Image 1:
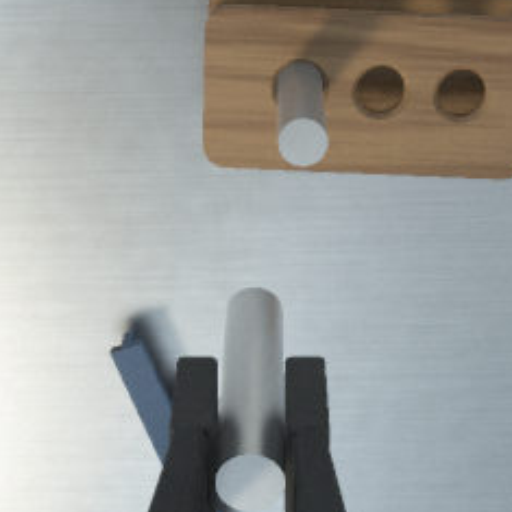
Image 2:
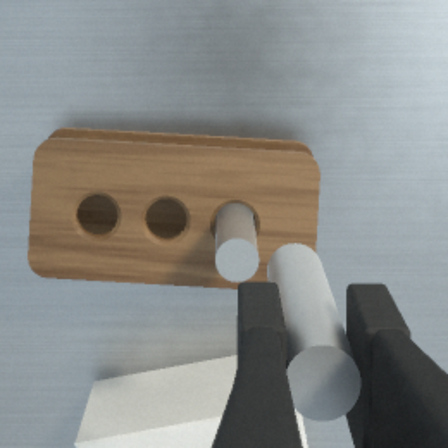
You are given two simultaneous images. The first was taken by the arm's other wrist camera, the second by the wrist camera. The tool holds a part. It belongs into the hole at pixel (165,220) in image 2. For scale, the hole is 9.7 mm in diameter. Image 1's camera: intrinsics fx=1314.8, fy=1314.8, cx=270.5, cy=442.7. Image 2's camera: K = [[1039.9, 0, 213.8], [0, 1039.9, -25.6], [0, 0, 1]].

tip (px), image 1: (254, 313)
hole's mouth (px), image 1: (381, 91)
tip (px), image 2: (294, 271)
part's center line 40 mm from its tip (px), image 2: (318, 366)
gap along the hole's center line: 73.8 mm
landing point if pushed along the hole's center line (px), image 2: (271, 179)
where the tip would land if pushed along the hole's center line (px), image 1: (258, 139)
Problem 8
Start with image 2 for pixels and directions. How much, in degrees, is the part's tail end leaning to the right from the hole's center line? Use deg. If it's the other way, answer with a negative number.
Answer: 0
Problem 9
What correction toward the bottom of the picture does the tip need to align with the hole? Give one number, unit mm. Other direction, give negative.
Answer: 9.5
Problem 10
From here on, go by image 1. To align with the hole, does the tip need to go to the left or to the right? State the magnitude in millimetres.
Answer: right, 25.1 mm
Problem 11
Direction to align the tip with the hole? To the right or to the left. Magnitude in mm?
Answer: right, 25.1 mm
